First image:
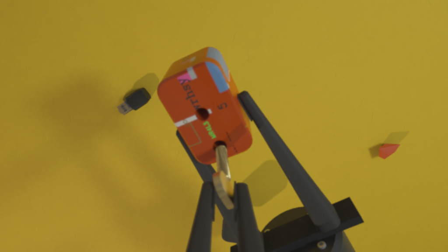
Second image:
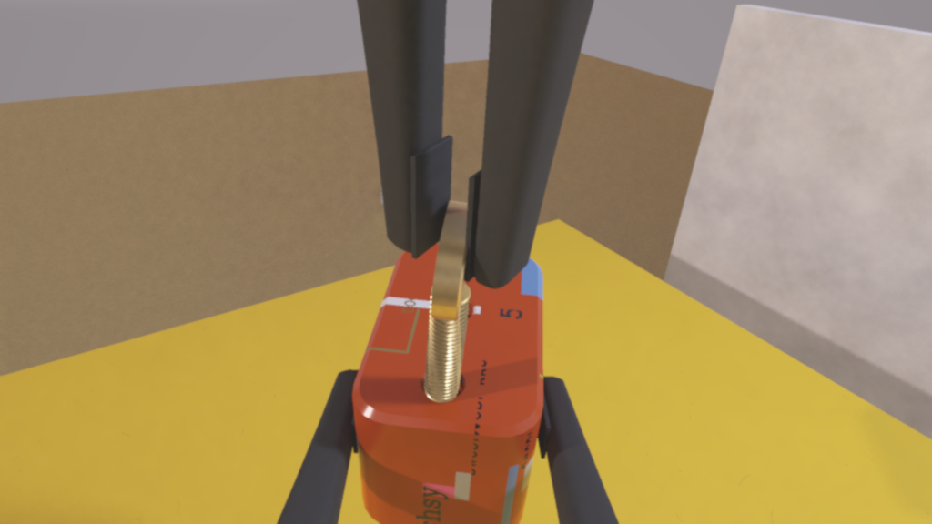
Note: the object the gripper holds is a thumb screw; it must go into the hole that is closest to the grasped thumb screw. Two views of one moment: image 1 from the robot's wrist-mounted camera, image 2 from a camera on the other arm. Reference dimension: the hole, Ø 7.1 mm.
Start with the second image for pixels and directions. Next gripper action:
Tilt the thumb screw's back end 2 degrees left and 5 degrees away from the camera, pivoting on its tip. Move the thumb screw 2.0 mm away from the camera. Then guide it straight in.
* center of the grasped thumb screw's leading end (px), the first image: (221, 149)
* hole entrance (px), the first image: (219, 146)
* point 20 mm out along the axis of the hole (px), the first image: (218, 169)
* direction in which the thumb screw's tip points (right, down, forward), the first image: [-0.08, -0.52, 0.85]
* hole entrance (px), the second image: (443, 382)
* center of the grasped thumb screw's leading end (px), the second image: (441, 389)
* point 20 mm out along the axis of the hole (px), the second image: (446, 294)
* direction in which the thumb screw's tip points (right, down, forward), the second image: [-0.09, 0.75, 0.66]
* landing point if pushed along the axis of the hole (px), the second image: (441, 391)
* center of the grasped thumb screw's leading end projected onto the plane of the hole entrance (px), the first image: (221, 149)
